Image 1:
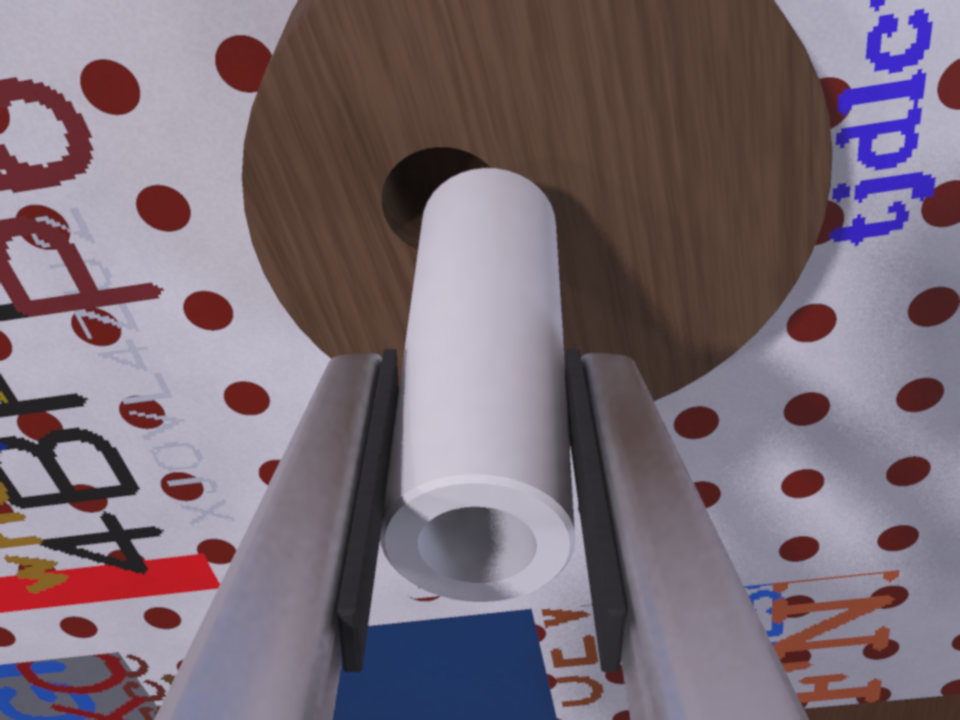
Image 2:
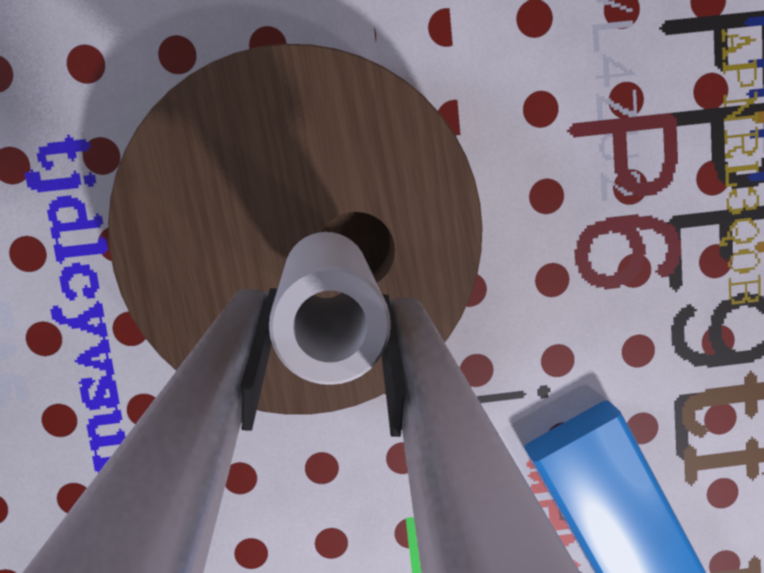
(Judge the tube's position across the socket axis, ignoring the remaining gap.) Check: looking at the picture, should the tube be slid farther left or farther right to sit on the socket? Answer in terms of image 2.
Farther right
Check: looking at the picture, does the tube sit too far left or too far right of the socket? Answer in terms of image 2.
Too far left
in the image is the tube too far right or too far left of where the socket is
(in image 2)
too far left
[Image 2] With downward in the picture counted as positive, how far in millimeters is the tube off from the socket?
+3.2 mm
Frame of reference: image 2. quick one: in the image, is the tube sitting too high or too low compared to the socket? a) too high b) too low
b
